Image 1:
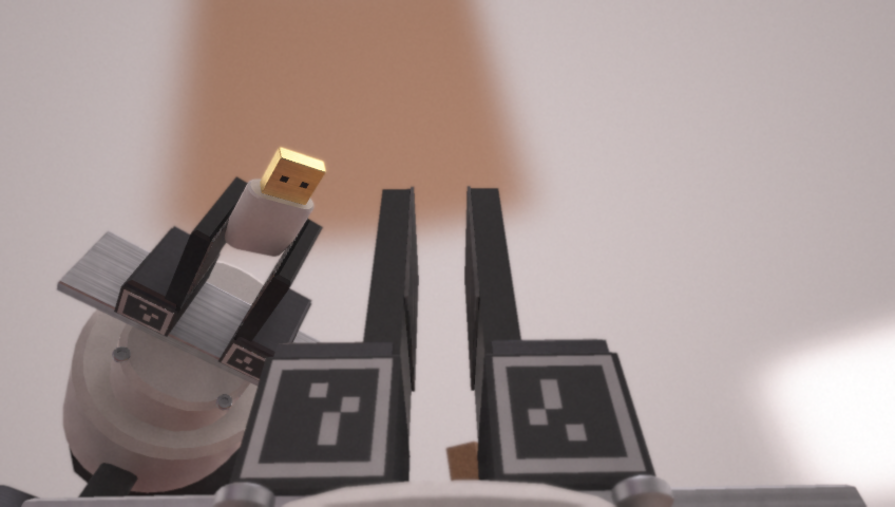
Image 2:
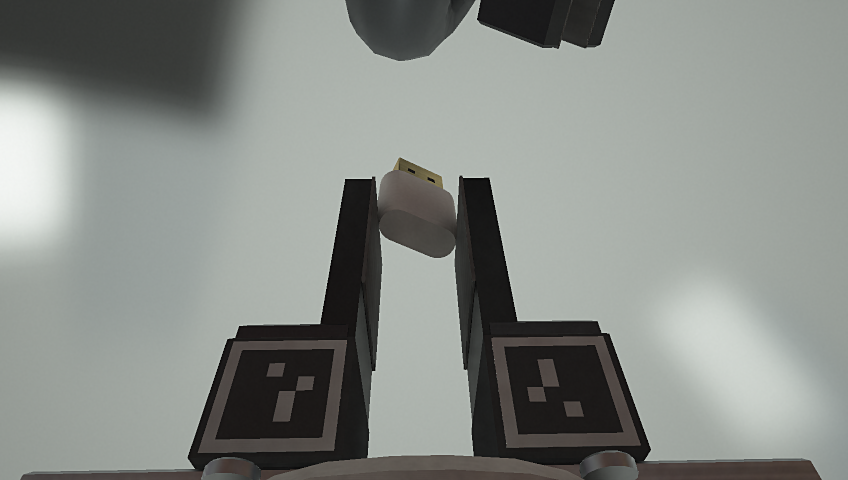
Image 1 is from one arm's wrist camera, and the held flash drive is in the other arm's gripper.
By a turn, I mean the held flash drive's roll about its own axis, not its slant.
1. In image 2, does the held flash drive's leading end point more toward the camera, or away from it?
Away
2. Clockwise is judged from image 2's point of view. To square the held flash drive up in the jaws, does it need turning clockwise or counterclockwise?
Counterclockwise
